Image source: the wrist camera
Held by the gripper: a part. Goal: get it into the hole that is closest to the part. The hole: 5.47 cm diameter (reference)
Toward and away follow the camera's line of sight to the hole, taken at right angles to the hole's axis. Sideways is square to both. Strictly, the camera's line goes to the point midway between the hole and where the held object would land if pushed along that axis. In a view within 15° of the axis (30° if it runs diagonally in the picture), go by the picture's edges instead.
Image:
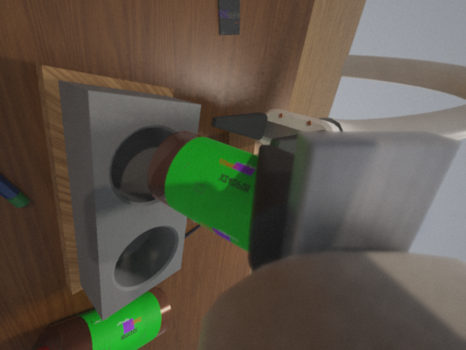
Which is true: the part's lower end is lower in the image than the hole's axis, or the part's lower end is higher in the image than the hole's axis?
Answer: Higher
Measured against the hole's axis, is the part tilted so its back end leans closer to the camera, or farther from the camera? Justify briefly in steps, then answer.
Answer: If it were straight, the part would be seen about 44° from end-on
It's seen about 52° from end-on
Its back end leans 52 - 44 = 8° farther from the camera, so its leading end points closer to the camera
=> Farther
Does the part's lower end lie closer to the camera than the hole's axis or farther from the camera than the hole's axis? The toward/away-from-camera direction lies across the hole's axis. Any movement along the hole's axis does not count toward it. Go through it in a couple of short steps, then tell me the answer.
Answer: Leading end at (176, 166), hole at (154, 167)
Gap along the axis ≈ 9.9 mm
Pushed straight in, it lands at (167, 161)
Its miss has a component of 8.3 px farther from the camera
Scale that way ≈ 1.14 px/mm
Offset = 8.3 / 1.14 = 7.3 mm
=> Farther
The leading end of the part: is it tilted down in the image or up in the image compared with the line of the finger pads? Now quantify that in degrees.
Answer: Up, 9°
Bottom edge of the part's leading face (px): (159, 197)
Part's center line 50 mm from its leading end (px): (237, 194)
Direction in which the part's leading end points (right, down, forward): [-0.85, -0.35, 0.39]
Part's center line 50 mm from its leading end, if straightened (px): (231, 195)
